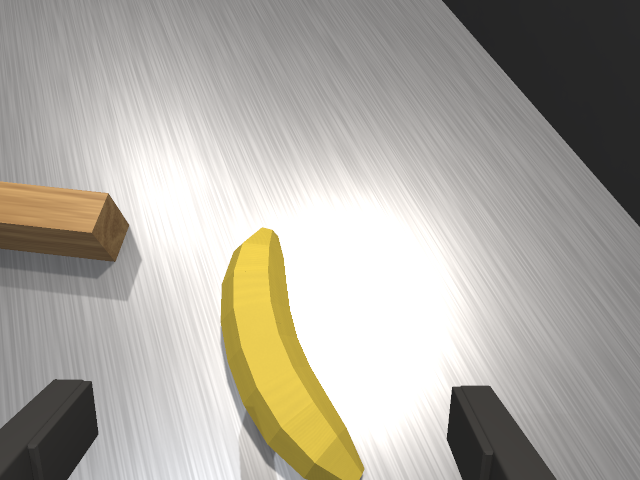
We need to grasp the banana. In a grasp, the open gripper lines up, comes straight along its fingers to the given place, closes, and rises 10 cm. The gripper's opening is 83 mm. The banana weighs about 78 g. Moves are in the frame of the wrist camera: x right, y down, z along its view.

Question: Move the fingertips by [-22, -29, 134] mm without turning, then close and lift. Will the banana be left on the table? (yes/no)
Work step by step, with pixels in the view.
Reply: Open fingertips: [176, 259] and [335, 262]
Their height above the table: 17 mm
Way in: clear.
The fingers overlap it by 25 mm from their tips.
Width at the pads: 31 mm
Once gripped, the pads press on it about 15° from head-on.
Weight: about 78 g
Center of mass: [273, 347]
The pads can hold that.
Answer: no

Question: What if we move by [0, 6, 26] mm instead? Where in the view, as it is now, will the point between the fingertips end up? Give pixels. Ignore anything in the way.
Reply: [281, 398]

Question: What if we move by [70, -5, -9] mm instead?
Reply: [594, 400]

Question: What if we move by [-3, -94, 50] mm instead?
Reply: [277, 81]
